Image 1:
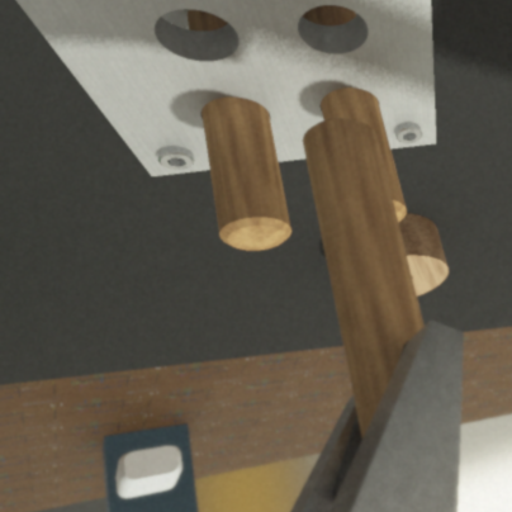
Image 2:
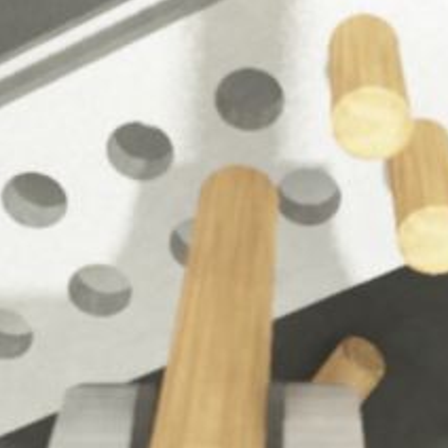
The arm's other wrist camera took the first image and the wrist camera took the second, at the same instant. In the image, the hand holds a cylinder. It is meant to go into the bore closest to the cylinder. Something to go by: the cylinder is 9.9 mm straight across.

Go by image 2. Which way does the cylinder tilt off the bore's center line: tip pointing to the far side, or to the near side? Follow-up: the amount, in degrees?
0°
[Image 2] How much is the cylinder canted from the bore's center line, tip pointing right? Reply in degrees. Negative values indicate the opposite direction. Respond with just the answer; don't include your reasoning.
-1
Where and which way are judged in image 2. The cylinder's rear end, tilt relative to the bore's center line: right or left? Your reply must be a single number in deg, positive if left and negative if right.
-1
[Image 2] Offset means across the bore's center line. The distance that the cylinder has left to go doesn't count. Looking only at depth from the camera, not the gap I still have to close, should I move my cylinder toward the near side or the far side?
Toward the near side.
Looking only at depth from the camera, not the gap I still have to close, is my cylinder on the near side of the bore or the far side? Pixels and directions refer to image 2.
It's on the far side.
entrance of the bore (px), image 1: (333, 30)
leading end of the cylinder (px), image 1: (339, 135)
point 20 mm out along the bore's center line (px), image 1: (358, 133)
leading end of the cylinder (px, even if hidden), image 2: (239, 195)
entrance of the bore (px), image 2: (249, 99)
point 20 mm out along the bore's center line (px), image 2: (239, 171)
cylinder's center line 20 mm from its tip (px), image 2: (227, 295)
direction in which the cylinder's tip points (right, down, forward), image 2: [-0.02, -0.38, 0.93]
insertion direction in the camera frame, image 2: [-0.01, -0.38, 0.93]
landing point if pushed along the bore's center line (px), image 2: (250, 117)
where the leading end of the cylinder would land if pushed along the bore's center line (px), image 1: (314, 24)
